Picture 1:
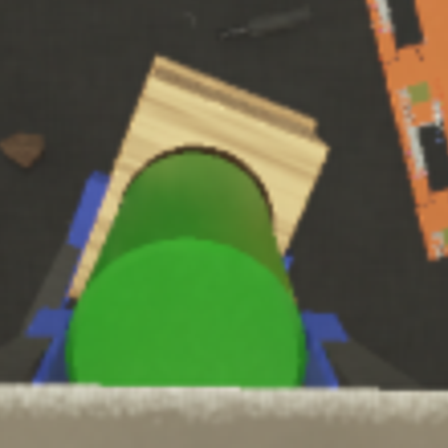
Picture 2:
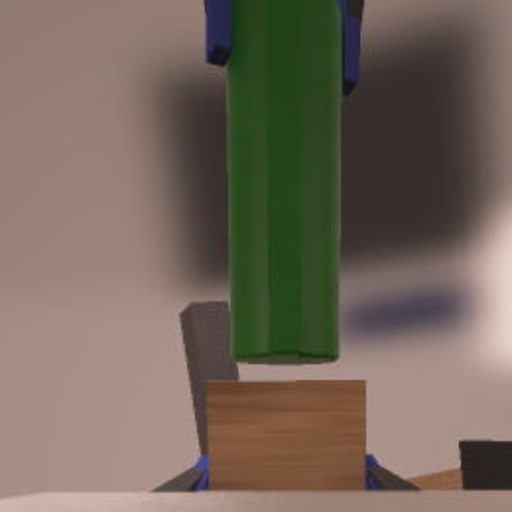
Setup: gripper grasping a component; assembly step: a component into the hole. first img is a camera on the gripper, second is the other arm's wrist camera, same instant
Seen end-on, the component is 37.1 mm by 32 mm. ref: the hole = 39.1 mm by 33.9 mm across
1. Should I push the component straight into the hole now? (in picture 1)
Yes. It's lined up and straight, so guide it straight in.
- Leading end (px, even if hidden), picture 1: (193, 229)
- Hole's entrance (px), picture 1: (195, 224)
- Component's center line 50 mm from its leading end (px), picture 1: (190, 284)
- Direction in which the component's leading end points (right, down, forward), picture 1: [0.00, -0.27, 0.96]
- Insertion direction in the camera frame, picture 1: [0.00, -0.27, 0.96]
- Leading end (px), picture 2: (285, 361)
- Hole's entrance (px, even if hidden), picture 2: (286, 384)
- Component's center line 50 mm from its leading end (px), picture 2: (284, 183)
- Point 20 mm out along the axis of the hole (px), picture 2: (286, 315)
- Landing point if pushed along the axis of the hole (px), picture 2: (285, 384)
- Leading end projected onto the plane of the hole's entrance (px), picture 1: (193, 223)
